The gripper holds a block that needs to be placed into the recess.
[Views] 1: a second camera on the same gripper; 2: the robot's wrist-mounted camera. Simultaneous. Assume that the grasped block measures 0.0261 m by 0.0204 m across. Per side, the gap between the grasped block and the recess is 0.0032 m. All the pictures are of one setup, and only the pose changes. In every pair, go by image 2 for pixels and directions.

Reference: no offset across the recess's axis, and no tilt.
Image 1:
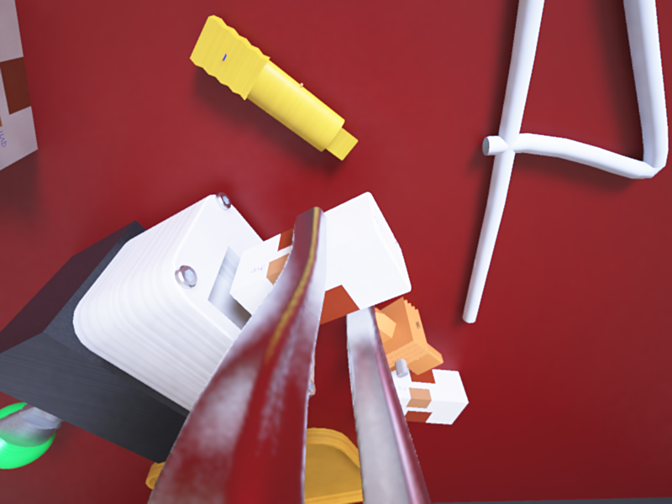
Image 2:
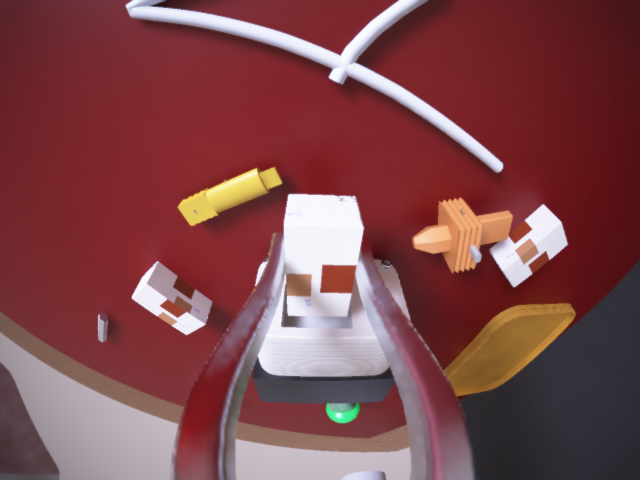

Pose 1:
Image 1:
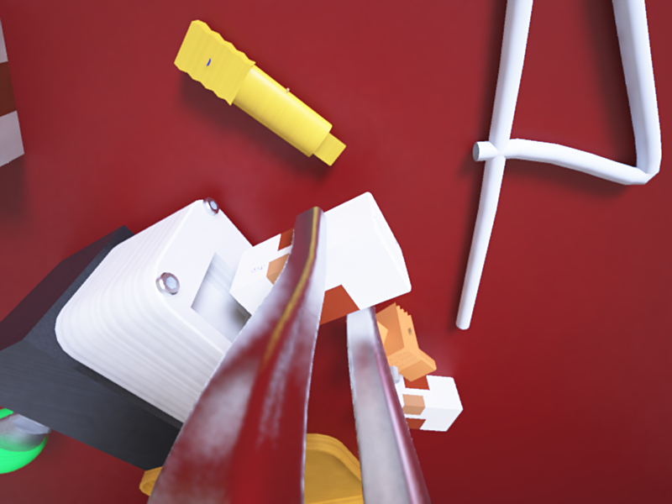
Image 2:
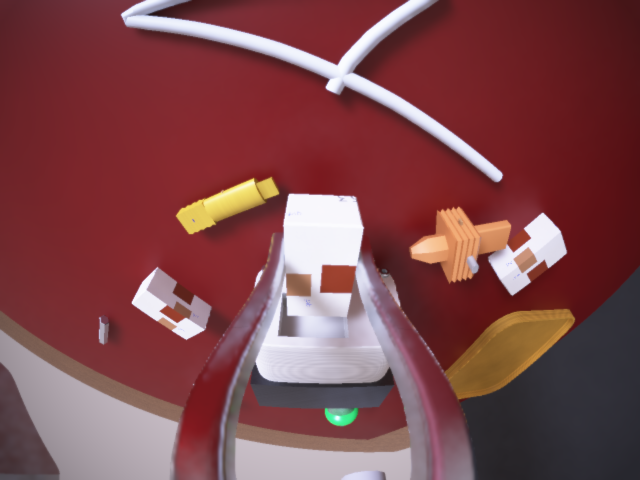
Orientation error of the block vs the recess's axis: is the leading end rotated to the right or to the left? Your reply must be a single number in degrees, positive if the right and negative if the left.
0.0
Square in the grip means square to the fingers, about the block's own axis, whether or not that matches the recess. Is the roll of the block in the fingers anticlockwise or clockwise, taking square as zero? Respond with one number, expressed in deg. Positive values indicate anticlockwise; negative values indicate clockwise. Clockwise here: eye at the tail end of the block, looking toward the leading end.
-0.5
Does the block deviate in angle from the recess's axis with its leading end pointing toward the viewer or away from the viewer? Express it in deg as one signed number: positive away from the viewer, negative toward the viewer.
-0.1

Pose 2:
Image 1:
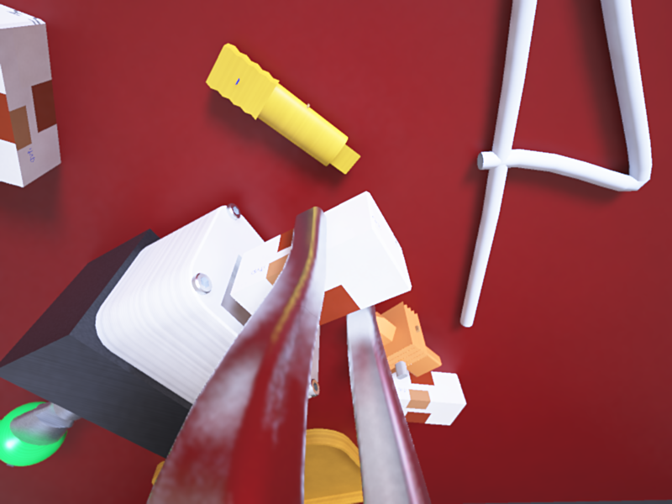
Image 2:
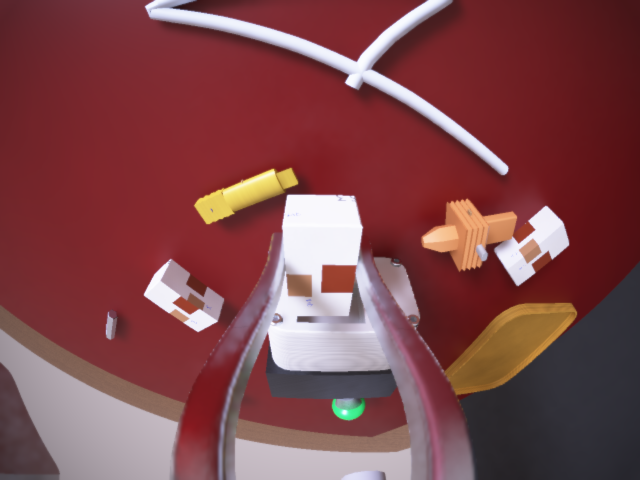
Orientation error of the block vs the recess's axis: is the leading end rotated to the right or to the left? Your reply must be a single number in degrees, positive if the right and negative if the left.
1.4
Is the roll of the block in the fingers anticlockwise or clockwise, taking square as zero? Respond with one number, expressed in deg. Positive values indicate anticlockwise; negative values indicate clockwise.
0.0
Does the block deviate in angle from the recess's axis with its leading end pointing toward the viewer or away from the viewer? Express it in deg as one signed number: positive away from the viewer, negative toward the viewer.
0.5

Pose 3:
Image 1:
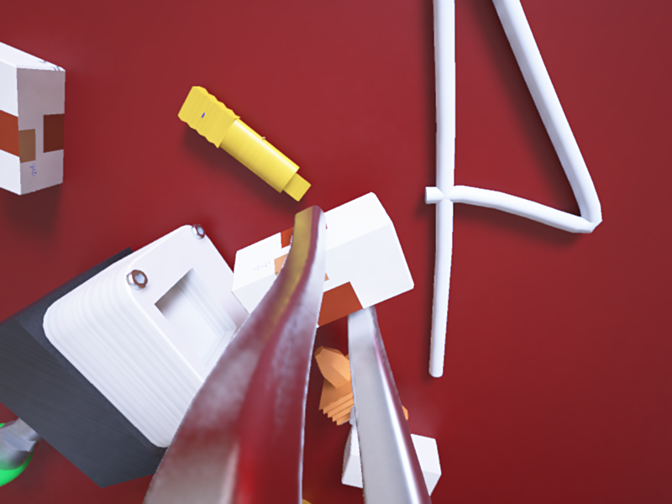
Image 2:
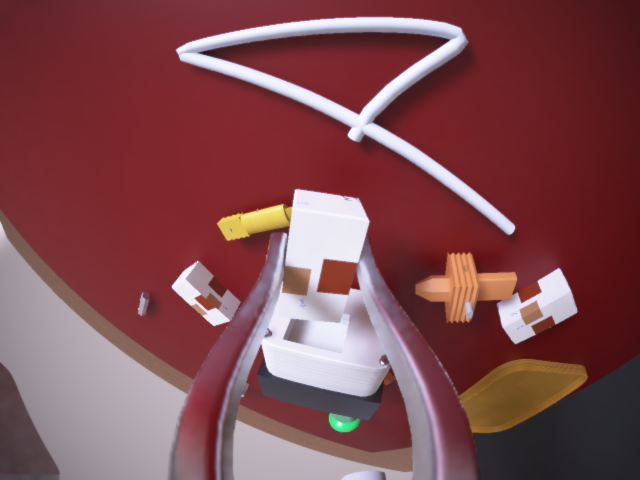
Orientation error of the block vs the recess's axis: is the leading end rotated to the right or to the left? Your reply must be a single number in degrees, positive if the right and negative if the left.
-6.5
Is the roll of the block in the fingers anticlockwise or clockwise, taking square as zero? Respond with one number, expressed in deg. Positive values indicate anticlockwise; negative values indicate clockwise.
0.6
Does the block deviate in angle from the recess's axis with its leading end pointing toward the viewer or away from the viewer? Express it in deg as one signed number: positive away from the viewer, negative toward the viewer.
-9.6
